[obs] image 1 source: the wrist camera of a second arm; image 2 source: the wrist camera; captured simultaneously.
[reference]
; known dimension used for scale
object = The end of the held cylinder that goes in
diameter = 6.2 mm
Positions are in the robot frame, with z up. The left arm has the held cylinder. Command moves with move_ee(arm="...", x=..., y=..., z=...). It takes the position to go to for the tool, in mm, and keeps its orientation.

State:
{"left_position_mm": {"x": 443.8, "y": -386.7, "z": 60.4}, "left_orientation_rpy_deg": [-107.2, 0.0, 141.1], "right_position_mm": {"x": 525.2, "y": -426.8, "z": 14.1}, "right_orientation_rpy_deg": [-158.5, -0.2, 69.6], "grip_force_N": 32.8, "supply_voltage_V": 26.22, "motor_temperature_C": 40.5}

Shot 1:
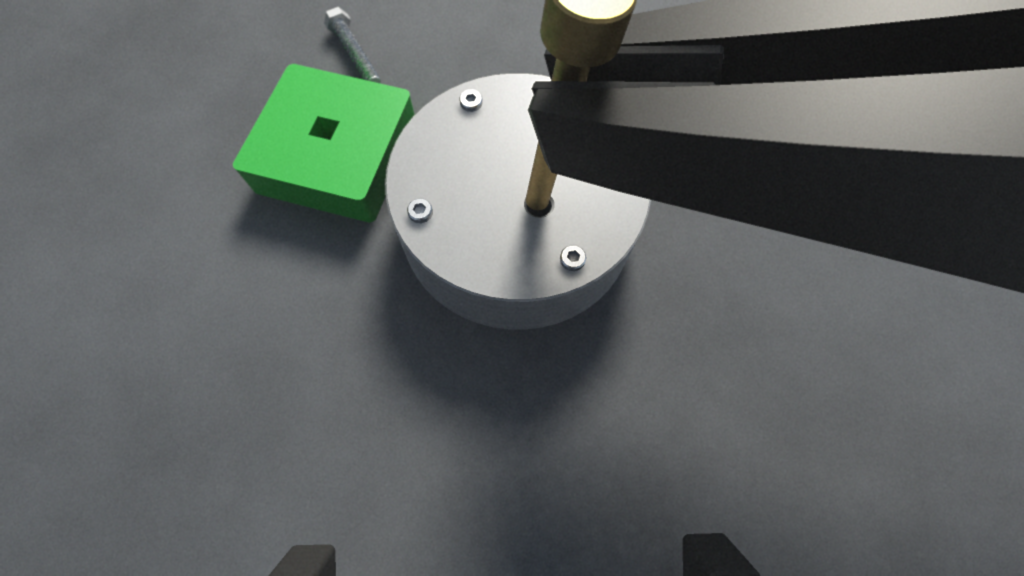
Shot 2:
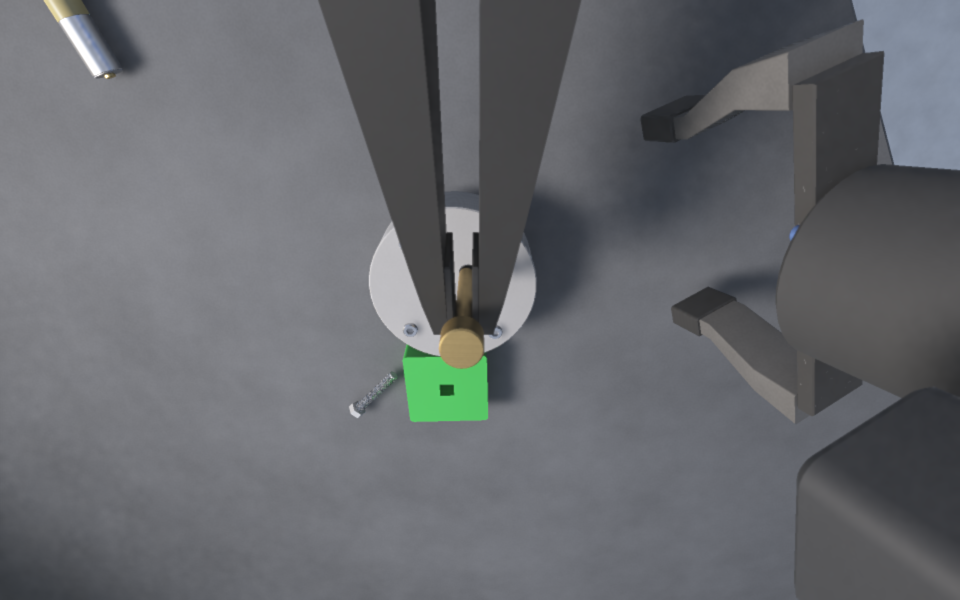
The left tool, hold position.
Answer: move_ee(arm="left", x=443.8, y=-386.7, z=60.4)
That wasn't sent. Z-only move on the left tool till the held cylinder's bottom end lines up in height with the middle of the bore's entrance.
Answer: move_ee(arm="left", x=443.8, y=-386.7, z=60.0)
